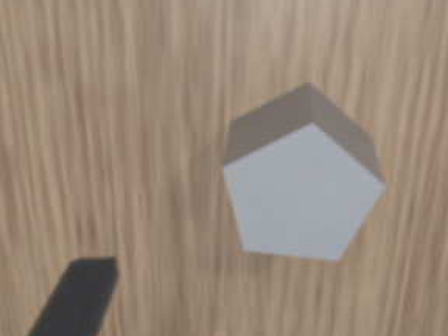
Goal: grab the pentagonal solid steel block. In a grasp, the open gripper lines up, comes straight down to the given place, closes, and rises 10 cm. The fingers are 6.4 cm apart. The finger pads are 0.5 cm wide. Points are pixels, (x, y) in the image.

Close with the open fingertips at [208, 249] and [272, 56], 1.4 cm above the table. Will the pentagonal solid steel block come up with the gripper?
No.
